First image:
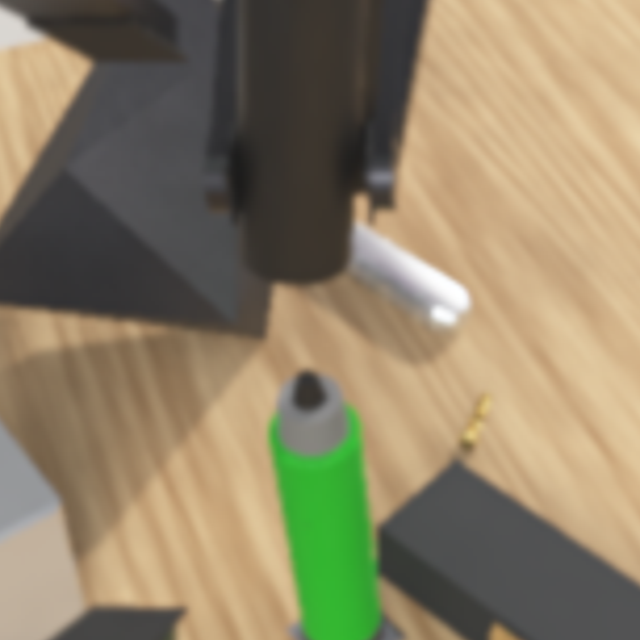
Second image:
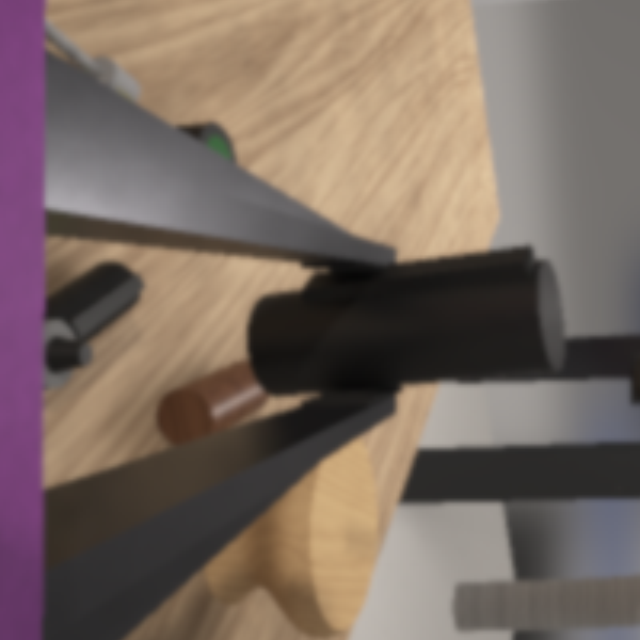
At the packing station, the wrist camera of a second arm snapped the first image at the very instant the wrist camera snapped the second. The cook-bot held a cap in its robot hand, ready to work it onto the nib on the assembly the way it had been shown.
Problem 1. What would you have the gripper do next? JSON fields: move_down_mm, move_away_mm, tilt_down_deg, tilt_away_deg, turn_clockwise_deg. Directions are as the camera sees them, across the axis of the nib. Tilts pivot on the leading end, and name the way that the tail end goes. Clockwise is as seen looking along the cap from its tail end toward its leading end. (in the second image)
{"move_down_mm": 1.7, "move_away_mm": -2.3, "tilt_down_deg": 6, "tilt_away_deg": 9, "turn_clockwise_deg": 0}
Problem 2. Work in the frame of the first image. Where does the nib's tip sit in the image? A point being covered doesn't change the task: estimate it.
(306, 377)
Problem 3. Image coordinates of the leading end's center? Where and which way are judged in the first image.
(296, 253)
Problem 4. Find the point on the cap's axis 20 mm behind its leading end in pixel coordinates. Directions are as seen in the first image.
(299, 139)
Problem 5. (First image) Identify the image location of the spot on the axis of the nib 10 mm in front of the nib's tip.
(300, 336)
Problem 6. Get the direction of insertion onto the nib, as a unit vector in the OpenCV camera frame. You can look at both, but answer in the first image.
[0.07, 0.72, 0.69]
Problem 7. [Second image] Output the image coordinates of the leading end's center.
(273, 345)
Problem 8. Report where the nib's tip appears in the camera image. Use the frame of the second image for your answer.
(86, 354)
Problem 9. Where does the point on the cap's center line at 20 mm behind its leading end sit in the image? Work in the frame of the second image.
(387, 333)
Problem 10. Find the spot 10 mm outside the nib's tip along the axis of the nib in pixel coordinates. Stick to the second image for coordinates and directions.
(144, 355)
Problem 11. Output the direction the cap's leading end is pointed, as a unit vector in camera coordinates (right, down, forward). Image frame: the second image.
[-0.96, 0.11, 0.24]
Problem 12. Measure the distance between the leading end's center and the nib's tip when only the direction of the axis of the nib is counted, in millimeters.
30.9
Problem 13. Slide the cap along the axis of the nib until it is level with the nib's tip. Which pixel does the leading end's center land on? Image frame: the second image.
(95, 344)
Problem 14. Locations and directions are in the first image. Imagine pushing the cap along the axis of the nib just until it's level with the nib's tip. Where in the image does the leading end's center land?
(314, 388)
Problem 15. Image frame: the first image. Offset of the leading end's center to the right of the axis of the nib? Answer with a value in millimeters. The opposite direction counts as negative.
1.1
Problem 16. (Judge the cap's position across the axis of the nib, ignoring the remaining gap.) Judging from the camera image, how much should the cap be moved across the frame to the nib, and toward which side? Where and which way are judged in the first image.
1.1 mm toward the left
